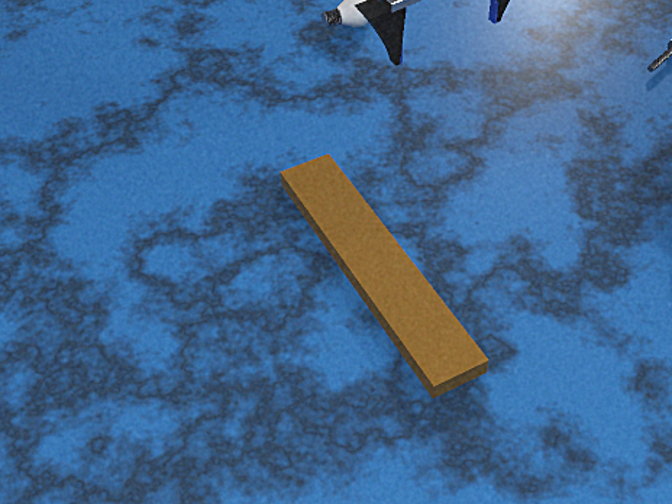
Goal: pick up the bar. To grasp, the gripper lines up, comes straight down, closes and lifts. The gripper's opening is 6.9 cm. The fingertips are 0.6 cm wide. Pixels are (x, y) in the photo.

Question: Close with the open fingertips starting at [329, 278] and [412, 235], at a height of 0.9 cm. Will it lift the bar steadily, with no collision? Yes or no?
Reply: Yes
